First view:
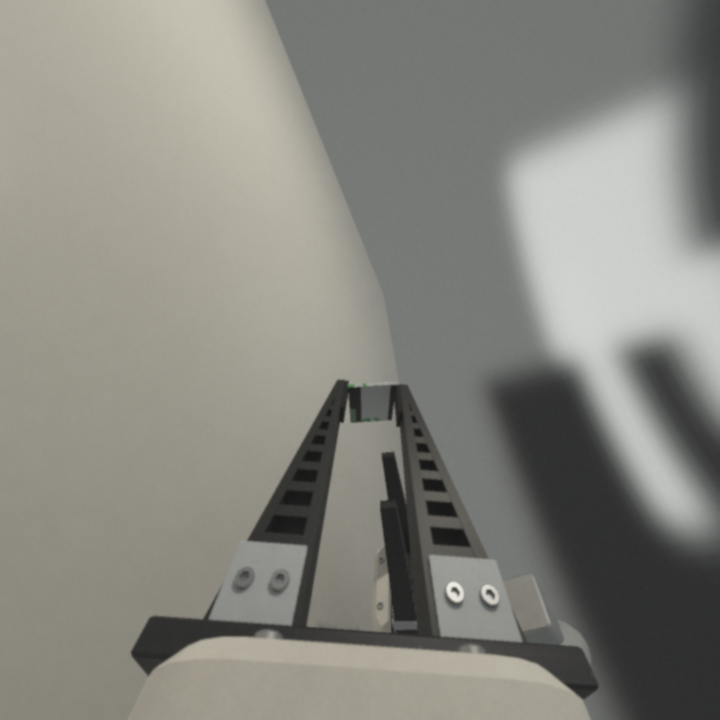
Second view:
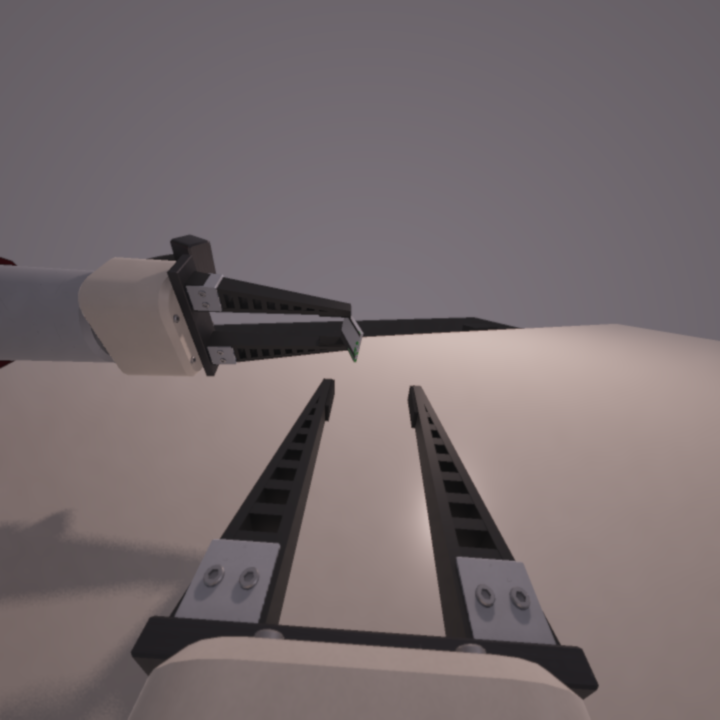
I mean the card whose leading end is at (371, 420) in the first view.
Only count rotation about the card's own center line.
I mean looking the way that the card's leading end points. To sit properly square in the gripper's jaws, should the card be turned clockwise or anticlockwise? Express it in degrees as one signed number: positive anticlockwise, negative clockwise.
-8

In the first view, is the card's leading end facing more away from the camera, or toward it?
away

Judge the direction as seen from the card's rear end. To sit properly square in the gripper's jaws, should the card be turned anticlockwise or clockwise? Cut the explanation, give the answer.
clockwise
